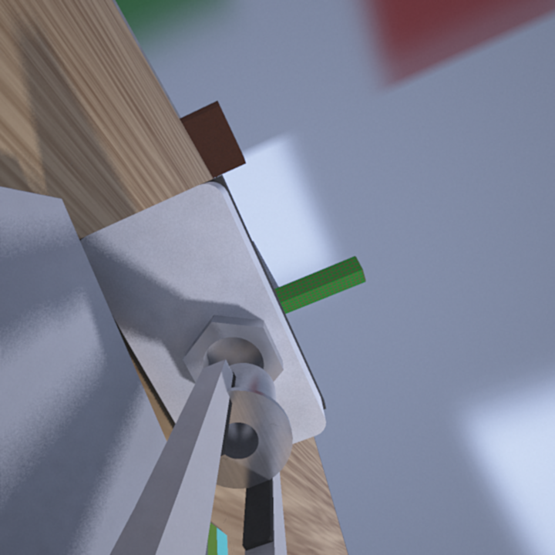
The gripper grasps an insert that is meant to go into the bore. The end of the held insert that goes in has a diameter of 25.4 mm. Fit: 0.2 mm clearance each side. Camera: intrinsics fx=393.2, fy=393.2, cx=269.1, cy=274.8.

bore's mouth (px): [233, 364]
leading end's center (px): [243, 393]
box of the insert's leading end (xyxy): [210, 363, 275, 423]
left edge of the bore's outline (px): [203, 360]
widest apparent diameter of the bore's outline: 61 px
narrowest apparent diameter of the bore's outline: 54 px
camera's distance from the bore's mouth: 17.1 cm
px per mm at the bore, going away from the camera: 2.1
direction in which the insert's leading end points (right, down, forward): [-0.01, -0.19, 0.98]
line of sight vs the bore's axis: 30°
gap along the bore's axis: 15.1 mm
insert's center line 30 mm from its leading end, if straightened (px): [237, 447]
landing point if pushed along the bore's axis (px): [245, 373]
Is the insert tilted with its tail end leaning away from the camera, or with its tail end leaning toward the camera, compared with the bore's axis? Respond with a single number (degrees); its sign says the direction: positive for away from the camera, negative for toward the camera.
-5
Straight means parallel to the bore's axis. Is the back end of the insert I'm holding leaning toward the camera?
Yes.
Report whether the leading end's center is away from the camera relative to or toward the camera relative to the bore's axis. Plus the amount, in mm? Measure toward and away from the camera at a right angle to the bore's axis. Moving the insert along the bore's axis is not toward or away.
away, 3.2 mm
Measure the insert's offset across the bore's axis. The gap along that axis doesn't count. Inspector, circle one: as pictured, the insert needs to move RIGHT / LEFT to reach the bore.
Left
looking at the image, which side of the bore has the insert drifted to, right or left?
right
